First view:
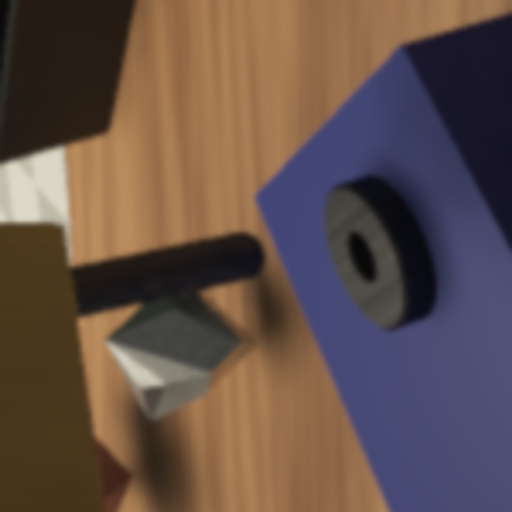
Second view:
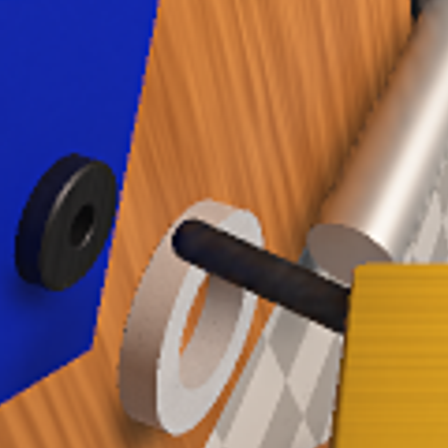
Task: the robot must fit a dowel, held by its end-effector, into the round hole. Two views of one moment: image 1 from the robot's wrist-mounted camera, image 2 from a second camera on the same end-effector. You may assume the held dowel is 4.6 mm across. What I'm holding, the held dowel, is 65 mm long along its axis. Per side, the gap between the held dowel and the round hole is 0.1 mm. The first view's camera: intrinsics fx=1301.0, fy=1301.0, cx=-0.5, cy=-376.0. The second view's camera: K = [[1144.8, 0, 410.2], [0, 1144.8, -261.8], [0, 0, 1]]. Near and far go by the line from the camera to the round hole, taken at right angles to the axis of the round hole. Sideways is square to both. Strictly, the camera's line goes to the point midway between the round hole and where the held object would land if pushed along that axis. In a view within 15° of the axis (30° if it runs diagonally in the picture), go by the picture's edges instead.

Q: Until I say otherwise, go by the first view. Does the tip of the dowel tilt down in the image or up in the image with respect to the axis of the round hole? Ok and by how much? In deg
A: 5 degrees down

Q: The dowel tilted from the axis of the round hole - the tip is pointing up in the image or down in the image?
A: Down

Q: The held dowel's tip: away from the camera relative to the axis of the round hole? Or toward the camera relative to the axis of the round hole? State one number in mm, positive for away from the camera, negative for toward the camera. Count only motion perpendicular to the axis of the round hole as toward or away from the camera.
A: 2

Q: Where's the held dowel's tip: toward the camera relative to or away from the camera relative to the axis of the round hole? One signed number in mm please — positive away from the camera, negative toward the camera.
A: 2

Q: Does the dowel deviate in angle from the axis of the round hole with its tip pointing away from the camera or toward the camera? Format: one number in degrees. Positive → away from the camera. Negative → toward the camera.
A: 7

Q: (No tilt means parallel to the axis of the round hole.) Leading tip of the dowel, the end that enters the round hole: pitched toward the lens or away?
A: Away

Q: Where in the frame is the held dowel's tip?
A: [261, 251]

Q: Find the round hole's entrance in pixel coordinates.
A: [361, 257]

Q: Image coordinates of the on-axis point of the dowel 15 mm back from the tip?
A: [135, 279]

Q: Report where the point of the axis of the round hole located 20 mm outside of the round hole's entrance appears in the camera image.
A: [193, 316]

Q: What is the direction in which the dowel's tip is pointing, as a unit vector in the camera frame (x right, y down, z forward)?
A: [0.92, 0.01, 0.40]

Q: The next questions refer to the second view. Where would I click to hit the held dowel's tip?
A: [174, 232]

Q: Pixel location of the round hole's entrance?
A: [82, 226]

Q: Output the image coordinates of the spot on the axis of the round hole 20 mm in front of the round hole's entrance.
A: [235, 276]

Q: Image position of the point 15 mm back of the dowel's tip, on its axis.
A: [289, 285]

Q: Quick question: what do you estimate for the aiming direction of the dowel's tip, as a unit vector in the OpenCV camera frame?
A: [-0.92, -0.28, 0.28]

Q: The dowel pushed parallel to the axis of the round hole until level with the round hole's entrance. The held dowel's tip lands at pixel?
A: [102, 209]

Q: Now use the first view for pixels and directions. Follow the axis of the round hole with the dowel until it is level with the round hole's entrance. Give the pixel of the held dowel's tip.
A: [341, 224]

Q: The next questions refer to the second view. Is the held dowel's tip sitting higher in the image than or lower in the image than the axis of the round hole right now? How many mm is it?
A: 2 mm higher

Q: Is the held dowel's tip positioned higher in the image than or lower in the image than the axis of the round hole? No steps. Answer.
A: Higher
